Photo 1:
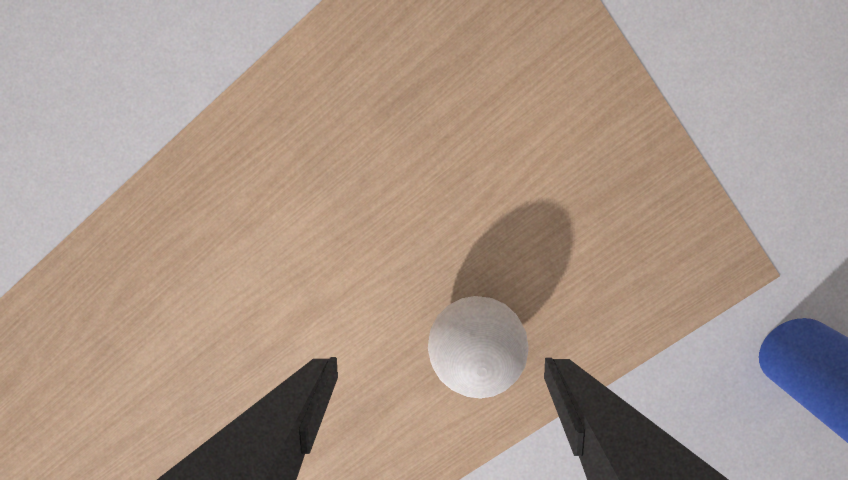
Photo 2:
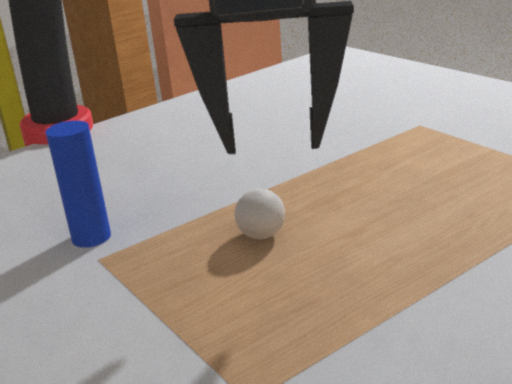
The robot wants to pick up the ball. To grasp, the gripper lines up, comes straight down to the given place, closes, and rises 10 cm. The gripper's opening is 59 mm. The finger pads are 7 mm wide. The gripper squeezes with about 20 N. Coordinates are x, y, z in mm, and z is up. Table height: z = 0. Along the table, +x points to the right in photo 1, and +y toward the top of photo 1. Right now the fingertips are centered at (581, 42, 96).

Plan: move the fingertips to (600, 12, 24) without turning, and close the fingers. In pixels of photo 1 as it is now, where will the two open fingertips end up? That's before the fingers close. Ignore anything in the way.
(415, 345) and (549, 345)

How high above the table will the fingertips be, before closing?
24 mm

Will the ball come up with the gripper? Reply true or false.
true

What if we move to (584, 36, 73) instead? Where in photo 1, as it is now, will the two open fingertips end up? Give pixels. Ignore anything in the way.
(360, 346) and (537, 346)
